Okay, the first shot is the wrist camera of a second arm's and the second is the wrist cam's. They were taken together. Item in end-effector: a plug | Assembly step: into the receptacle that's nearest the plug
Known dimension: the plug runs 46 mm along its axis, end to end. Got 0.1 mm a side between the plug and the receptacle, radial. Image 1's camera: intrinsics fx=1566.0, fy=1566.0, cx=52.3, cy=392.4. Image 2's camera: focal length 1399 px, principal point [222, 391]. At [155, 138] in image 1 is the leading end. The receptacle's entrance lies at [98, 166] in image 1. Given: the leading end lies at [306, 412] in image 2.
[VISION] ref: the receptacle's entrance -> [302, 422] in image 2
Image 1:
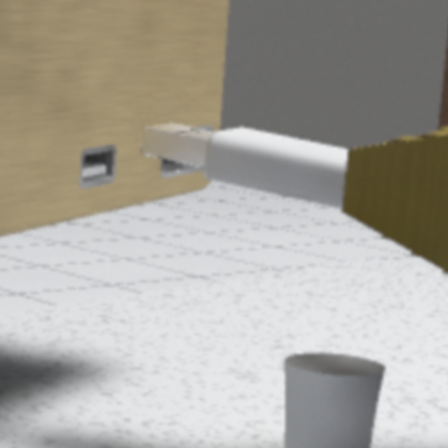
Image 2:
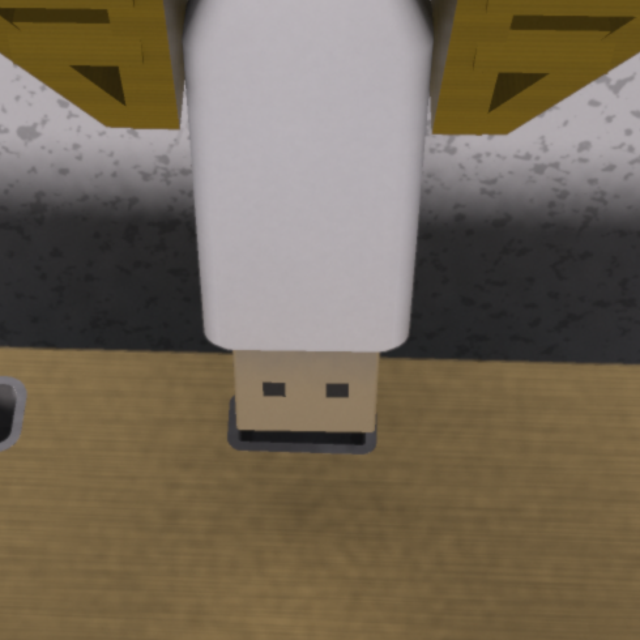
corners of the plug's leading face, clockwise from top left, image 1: [143, 126], [170, 122], [166, 149], [139, 153]
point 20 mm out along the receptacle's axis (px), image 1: [207, 177]
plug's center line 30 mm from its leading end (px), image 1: [326, 174]
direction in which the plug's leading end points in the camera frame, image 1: [-0.89, -0.26, 0.38]
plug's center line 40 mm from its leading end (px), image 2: [307, 26]
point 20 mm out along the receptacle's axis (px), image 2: [306, 294]
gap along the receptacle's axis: 10.4 mm
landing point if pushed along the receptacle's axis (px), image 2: [303, 473]
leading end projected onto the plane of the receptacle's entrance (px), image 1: [99, 133]
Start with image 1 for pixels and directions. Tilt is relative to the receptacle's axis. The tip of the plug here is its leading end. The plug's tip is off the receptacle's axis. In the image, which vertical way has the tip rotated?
Up
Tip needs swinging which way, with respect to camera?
Away from the camera.
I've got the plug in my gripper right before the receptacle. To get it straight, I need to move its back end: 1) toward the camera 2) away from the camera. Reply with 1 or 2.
1
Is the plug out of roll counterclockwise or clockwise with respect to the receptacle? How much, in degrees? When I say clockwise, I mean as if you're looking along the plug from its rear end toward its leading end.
0°
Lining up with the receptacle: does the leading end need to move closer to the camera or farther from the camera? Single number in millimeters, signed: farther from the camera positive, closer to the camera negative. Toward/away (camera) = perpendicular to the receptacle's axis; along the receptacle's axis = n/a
0.8
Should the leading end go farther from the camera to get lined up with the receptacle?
yes
